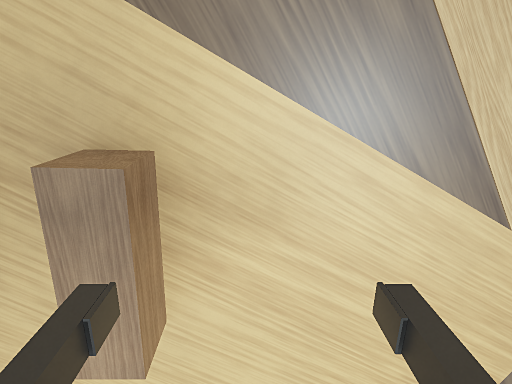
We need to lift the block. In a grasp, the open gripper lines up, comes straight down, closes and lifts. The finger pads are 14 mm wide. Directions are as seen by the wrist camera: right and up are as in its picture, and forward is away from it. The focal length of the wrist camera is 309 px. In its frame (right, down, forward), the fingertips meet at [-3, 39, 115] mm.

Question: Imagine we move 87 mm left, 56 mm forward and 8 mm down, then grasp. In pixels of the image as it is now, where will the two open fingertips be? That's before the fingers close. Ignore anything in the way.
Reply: [6, 277] and [179, 277]

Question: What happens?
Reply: It's held firmly, and lifts cleanly.

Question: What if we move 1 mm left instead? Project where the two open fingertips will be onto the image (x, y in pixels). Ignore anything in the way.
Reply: [116, 297] and [372, 297]

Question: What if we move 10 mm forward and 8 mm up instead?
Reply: [130, 268] and [364, 268]

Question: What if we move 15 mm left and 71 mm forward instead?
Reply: [146, 257] and [303, 257]

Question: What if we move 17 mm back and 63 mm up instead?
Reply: [95, 117] and [393, 121]

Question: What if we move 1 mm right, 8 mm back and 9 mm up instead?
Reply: [110, 278] and [384, 279]

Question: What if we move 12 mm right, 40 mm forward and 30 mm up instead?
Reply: [177, 210] and [366, 211]

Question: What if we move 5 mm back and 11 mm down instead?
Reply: [112, 333] and [379, 332]
